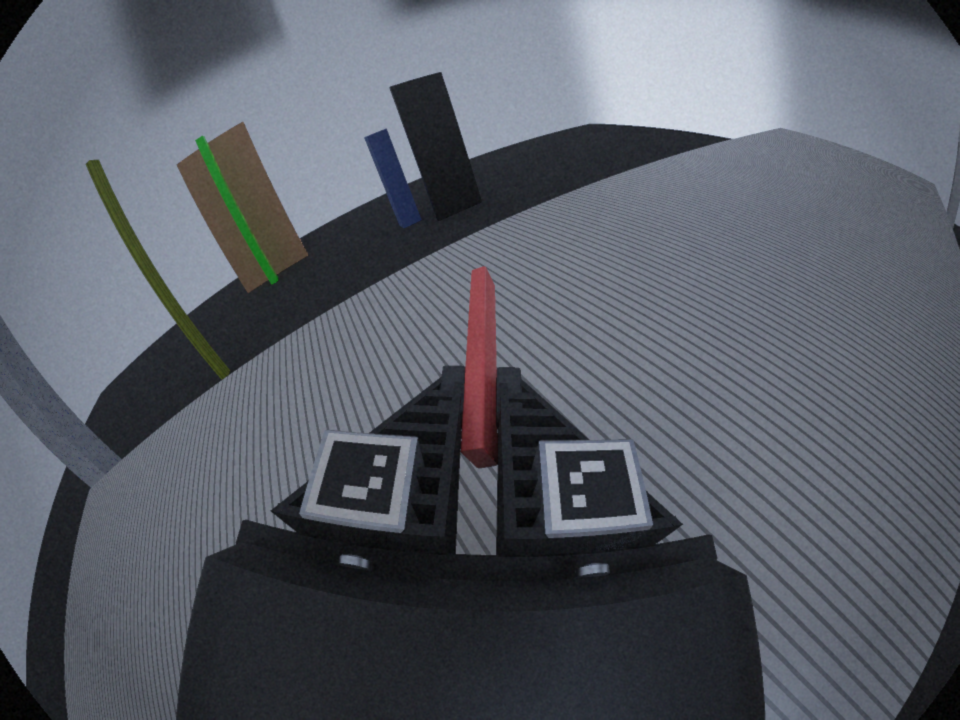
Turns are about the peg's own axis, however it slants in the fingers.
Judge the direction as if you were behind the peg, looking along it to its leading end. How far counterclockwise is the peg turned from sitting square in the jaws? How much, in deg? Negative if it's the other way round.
23
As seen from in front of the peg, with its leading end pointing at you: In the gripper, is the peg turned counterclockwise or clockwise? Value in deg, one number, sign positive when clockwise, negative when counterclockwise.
23
